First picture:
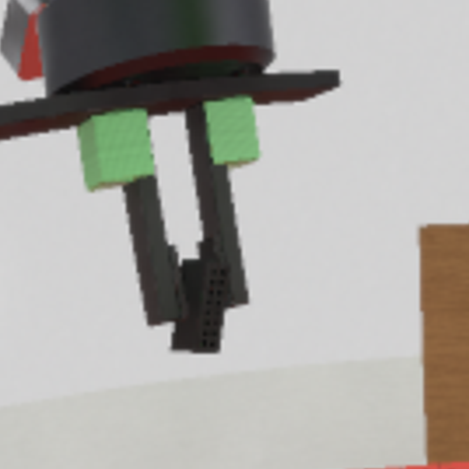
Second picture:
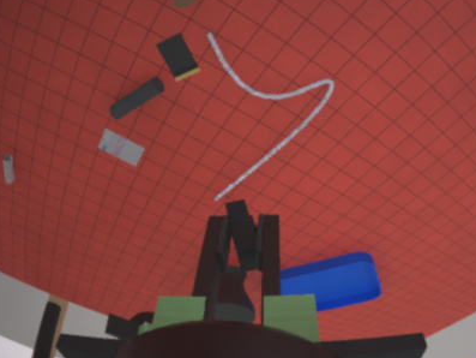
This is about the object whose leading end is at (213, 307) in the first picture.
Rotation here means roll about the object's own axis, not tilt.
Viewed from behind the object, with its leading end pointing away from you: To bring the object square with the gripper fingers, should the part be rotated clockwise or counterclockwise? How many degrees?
clockwise, 15.6 degrees
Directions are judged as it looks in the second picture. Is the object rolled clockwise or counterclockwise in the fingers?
counterclockwise
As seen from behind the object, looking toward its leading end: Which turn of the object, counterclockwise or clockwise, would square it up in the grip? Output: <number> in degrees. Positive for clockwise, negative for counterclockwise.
15.6
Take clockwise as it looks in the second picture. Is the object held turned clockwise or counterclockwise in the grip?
counterclockwise
